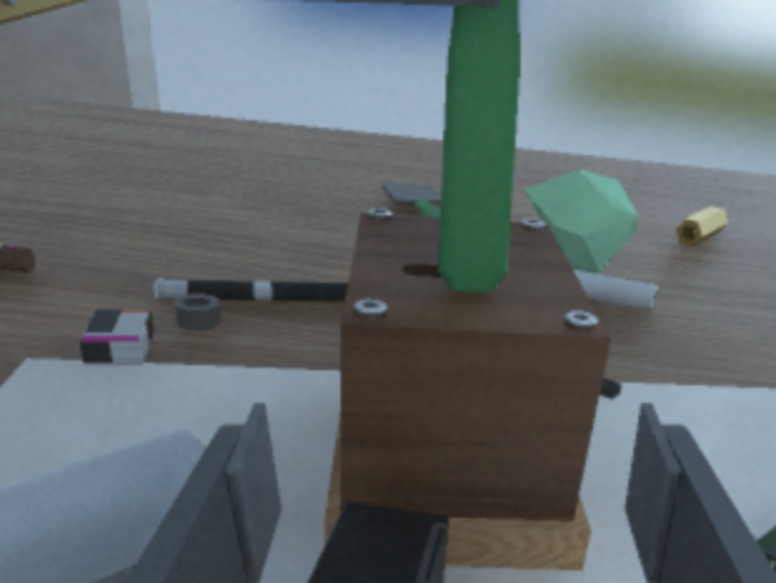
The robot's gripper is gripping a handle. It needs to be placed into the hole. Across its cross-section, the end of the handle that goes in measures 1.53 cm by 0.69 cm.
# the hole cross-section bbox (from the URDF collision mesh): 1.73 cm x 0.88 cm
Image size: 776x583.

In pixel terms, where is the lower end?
(471, 291)
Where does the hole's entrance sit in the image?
(437, 271)
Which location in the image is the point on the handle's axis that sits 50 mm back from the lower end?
(485, 39)
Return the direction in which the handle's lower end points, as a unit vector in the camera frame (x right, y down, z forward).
[-0.05, 0.97, 0.24]
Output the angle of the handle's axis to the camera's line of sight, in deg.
89°
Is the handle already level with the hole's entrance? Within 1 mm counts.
yes
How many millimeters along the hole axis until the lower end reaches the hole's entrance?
1 mm
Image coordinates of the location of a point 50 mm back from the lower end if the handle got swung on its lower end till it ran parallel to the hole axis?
(496, 30)
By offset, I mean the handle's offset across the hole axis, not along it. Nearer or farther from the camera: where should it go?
farther
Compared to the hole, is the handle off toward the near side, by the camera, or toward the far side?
Toward the near side, 14 mm.
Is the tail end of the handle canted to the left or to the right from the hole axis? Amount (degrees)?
left, 2°
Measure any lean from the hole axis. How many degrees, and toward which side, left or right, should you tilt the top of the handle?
2 degrees, right
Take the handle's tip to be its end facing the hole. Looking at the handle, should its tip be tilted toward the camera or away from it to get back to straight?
away
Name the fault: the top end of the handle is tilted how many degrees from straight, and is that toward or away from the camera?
19 degrees away from the camera
